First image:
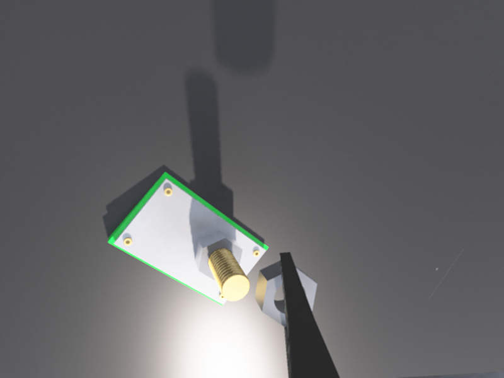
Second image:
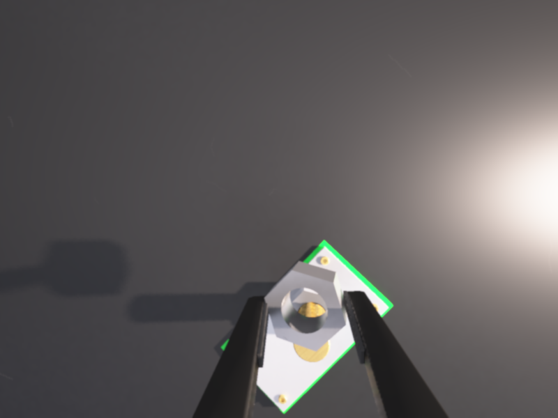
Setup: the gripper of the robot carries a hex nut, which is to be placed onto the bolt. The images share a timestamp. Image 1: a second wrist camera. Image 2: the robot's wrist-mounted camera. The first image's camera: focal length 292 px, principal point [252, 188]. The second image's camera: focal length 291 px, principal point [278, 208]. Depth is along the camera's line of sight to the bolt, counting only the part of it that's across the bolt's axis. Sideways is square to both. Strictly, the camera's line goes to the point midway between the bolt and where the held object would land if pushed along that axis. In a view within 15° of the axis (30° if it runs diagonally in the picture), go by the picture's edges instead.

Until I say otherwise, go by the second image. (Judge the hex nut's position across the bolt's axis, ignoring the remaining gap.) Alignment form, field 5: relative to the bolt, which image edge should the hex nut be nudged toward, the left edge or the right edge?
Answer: Right edge
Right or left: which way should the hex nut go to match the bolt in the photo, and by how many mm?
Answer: Right, 1.2 mm
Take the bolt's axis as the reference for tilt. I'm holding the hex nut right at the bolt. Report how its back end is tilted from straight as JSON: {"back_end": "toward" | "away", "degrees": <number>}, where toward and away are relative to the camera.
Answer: {"back_end": "away", "degrees": 5}
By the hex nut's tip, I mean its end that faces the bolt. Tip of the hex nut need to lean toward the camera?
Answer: No
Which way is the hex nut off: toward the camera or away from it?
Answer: Toward the camera, 21.7 mm.
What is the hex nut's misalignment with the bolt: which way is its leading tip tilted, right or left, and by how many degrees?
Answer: Right, 8 degrees
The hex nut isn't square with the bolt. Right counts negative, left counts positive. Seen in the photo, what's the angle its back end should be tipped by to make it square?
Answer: -8°
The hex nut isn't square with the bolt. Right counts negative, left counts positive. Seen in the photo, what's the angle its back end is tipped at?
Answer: 8°
